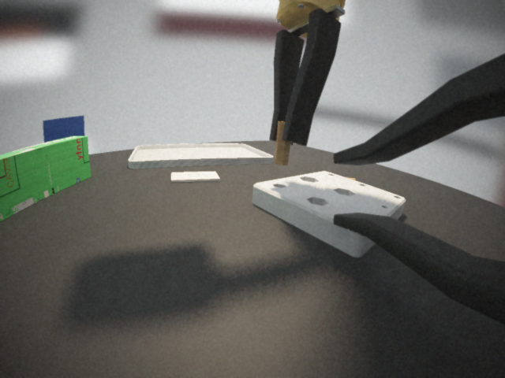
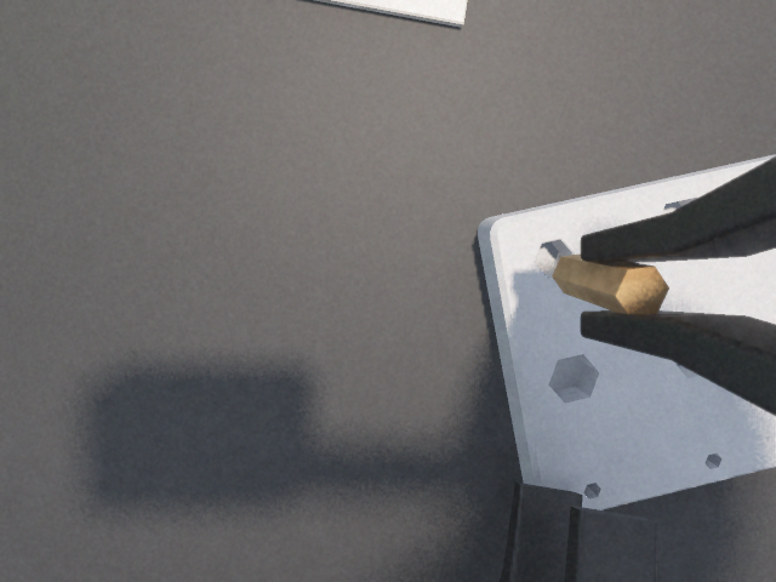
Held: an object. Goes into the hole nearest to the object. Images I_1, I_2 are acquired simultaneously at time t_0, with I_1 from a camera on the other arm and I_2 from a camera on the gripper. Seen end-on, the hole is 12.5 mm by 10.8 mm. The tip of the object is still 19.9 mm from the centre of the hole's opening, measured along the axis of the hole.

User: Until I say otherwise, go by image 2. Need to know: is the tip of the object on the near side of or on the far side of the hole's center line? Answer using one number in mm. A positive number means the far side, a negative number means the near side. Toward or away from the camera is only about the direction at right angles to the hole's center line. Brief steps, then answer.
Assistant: Image 2: tip at [572, 273], hole at [554, 258]
Image 1: tip at [280, 163], hole at [279, 185]
Let g be the gap along the axis, d the offset away from image 2's camera, and s the offset downward in image 2
s ≈ 3.1 mm
In image 2 it looks 5.7 mm out along the axis: 0.39 g + 0.92 d - 0.02 s = 5.7
In image 1 it looks 17.9 mm out along the axis: 0.95 g + 0.12 d - 0.28 s = 17.9
Solving: g = 20.0 mm, d = -2.2 mm
So: -2.2
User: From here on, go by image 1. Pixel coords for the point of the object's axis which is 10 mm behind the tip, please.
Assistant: [282, 151]
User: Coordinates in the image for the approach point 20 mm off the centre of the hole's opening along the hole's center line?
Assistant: [282, 162]
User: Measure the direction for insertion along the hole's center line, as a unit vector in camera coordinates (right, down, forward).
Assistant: [-0.08, 0.94, 0.33]
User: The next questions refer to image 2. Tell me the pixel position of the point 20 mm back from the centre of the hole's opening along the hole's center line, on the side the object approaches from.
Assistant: [583, 264]
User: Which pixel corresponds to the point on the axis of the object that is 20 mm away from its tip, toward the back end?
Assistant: [609, 283]
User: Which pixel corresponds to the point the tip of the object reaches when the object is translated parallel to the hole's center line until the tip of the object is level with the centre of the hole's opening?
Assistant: [545, 266]
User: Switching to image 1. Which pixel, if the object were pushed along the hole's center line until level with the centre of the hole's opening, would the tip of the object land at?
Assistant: [278, 186]
